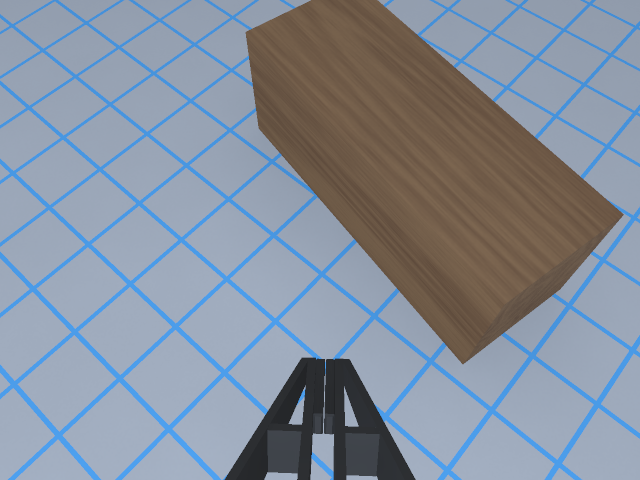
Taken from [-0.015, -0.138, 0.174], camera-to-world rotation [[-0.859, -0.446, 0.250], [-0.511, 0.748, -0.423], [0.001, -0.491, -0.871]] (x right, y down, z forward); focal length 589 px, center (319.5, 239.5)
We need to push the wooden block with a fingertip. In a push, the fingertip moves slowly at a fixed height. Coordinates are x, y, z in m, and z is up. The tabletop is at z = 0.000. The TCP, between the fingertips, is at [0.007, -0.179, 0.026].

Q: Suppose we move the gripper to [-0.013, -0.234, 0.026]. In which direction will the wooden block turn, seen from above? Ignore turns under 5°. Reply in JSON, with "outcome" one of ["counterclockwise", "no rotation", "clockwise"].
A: {"outcome": "counterclockwise"}

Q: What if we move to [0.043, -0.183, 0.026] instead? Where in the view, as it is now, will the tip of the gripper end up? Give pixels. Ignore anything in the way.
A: [218, 287]

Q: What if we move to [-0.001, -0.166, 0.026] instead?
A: [325, 424]

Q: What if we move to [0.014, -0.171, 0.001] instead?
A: [289, 404]
